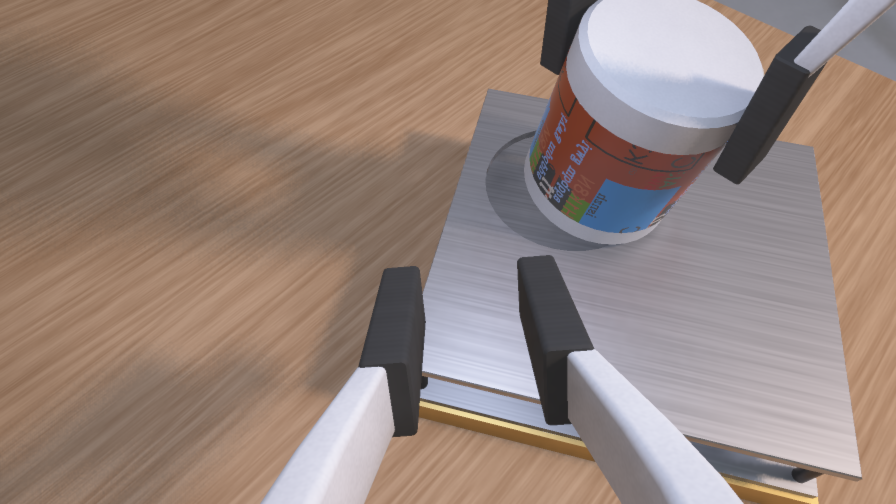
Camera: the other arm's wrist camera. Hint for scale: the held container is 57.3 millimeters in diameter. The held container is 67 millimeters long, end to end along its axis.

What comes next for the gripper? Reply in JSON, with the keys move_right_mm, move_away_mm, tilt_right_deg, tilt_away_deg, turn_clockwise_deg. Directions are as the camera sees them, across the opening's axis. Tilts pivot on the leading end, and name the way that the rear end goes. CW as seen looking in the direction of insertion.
{"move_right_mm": -10.5, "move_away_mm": 0.3, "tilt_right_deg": -8, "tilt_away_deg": 2, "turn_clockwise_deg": 0}
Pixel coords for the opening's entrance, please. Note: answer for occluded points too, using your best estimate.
(565, 185)
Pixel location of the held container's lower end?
(593, 183)
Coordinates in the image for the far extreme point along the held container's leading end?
(607, 137)
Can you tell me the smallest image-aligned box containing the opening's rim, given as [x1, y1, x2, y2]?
[485, 129, 646, 250]
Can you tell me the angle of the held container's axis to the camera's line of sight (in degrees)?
42 degrees
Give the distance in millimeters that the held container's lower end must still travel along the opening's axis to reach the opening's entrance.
5.2 mm
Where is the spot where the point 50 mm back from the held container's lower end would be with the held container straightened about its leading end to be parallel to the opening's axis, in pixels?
(628, 80)
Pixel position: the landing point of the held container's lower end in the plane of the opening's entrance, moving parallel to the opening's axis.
(591, 192)
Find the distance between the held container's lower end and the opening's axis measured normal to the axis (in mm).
10.5 mm
